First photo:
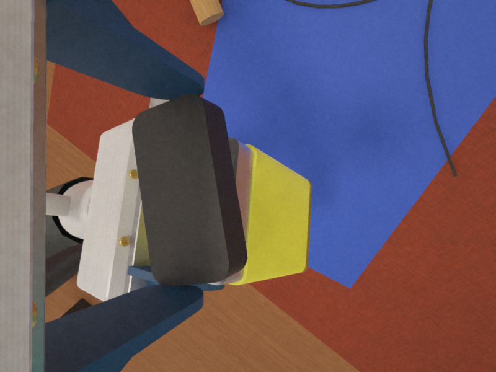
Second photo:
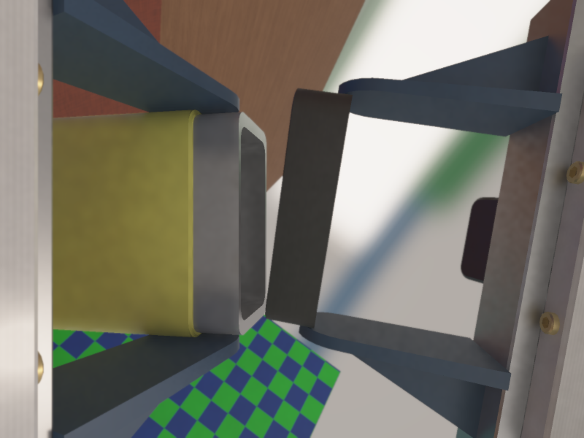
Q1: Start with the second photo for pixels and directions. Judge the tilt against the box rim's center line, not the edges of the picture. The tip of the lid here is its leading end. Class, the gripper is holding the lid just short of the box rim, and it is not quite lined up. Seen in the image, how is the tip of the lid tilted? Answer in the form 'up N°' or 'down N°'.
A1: up 9°

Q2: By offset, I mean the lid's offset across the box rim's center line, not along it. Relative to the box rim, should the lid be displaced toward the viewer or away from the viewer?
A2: Toward the viewer

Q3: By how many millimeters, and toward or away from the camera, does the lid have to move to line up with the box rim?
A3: 3.5 mm toward the camera.

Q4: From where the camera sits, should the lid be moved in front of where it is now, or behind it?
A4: in front

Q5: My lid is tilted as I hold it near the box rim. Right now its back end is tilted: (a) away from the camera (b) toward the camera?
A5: a

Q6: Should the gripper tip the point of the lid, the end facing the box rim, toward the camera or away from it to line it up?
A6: Away from it

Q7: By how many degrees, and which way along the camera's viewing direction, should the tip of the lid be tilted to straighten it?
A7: 4° away from the camera

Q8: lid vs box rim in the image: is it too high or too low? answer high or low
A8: high
